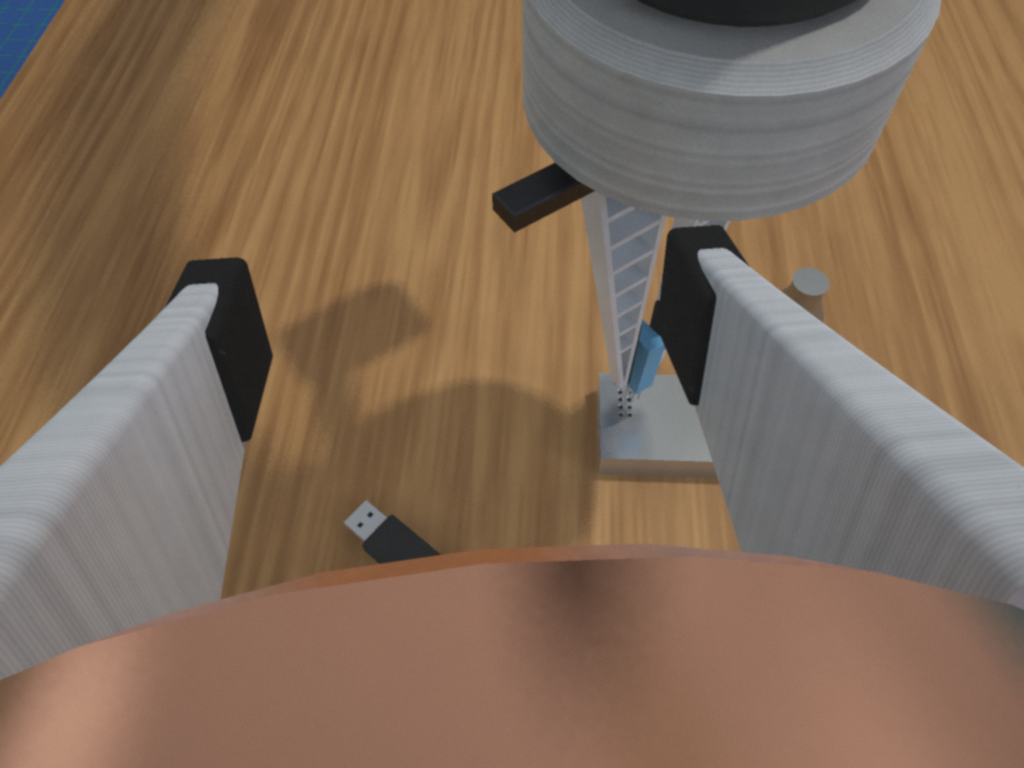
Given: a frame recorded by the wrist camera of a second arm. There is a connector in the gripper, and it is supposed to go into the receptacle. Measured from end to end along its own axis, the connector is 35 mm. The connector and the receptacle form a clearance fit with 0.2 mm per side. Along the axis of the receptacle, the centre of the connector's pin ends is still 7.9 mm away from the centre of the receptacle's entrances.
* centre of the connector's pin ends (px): x=627, y=390
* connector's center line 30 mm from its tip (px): x=641, y=342
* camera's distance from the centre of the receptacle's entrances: 30.4 cm
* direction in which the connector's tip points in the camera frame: [-0.05, 0.59, 0.81]
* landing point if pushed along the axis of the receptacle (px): x=624, y=401
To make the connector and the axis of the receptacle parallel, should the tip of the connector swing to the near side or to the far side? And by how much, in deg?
far side, 5°
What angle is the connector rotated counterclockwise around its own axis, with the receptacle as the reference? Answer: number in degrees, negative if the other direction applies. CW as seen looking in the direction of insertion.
+37
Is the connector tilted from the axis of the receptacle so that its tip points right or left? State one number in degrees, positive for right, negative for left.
-3
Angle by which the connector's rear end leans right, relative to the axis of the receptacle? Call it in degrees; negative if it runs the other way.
+3
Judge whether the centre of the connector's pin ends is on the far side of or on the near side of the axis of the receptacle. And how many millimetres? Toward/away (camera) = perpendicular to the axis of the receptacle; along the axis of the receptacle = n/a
far side, 1 mm
